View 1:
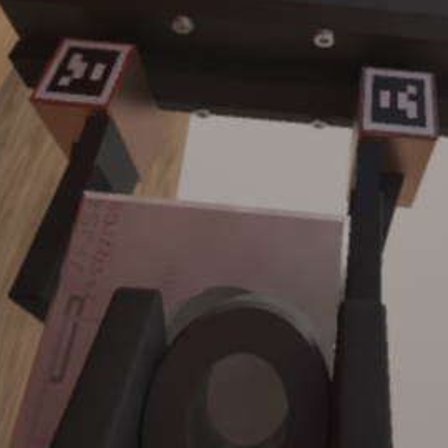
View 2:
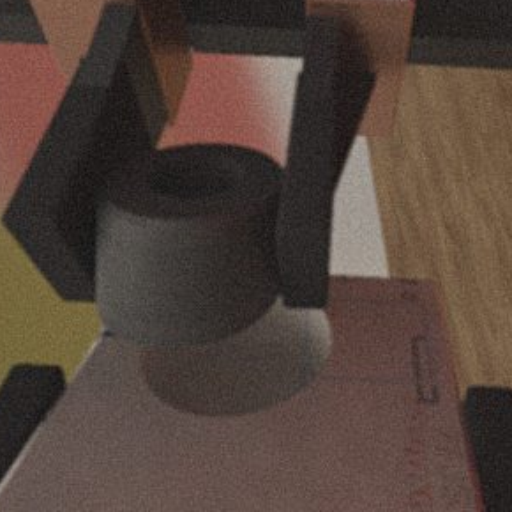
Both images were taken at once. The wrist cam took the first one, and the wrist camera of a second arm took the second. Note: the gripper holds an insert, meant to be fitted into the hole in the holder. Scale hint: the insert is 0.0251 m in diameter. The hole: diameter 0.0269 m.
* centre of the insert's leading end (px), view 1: [249, 389]
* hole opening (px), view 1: [216, 380]
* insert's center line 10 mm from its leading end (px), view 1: [242, 405]
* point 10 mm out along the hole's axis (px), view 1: [204, 394]
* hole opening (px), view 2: [239, 338]
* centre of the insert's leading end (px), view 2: [194, 283]
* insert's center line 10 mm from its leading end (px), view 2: [196, 216]
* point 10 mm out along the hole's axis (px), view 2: [242, 272]
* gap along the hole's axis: 8.6 mm
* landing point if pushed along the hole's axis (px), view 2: [192, 339]
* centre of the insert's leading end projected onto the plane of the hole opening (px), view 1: [255, 377]
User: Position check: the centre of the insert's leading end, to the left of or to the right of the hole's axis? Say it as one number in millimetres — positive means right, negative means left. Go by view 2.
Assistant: -6.6
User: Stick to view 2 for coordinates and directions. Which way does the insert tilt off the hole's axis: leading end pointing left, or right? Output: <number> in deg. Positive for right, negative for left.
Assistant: 1
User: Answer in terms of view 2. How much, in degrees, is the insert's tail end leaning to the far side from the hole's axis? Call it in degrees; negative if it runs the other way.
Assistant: -1
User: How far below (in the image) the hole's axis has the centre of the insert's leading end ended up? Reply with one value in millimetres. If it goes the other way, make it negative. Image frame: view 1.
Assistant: -0.3
